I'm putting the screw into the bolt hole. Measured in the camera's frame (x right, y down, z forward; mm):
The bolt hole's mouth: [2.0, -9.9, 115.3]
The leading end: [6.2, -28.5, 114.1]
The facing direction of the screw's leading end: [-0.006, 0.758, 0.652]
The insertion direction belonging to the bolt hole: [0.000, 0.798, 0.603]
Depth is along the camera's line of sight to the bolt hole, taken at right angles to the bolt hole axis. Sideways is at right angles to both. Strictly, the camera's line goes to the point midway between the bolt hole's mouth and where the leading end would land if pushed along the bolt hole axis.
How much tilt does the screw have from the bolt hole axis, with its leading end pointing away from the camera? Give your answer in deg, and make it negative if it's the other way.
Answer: 4

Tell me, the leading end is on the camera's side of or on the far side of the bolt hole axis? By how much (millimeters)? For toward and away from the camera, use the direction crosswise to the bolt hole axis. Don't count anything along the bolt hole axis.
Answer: far side, 10.4 mm

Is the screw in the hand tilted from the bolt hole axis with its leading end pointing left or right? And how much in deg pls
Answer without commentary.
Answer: left, 1 deg

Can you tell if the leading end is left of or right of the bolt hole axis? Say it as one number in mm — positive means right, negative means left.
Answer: 3.7
